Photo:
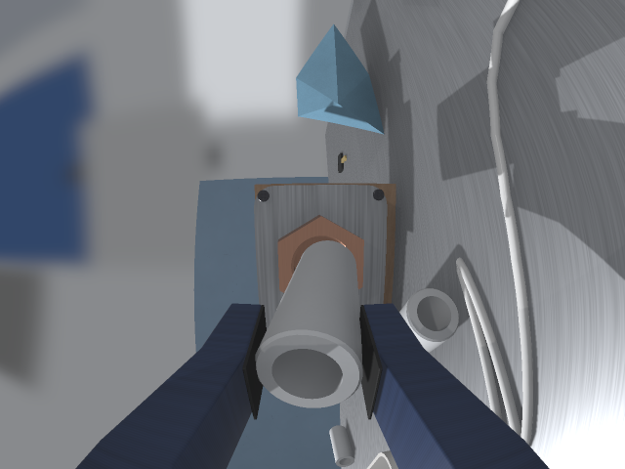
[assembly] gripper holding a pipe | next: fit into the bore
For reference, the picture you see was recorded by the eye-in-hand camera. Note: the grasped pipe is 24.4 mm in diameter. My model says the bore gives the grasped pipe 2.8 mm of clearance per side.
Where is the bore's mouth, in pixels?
[321, 265]

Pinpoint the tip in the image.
[327, 268]

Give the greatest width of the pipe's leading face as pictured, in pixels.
57

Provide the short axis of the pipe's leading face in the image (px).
53

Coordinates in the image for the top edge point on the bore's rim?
[321, 238]

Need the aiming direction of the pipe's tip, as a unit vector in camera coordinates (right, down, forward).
[0.12, -0.26, 0.96]

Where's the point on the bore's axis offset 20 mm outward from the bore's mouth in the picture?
[326, 276]

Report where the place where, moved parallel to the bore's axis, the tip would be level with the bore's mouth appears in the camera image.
[320, 253]

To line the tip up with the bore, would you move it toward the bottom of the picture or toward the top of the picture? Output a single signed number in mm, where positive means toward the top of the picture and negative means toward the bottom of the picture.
-7

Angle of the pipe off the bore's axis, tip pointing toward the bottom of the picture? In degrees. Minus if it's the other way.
-6.7

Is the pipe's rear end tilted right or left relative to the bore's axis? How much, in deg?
11.6° left

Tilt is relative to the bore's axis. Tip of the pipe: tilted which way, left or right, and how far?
11.6° to the right

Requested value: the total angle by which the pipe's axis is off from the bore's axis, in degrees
13.4
